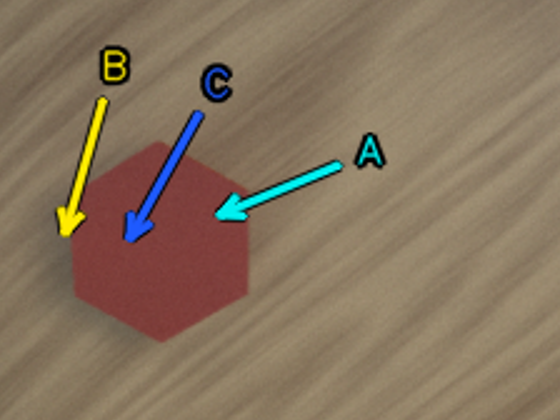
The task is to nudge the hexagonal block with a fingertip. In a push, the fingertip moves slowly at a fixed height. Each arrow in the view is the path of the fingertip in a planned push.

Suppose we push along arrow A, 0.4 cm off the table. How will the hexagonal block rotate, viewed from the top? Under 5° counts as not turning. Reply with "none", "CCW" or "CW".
none
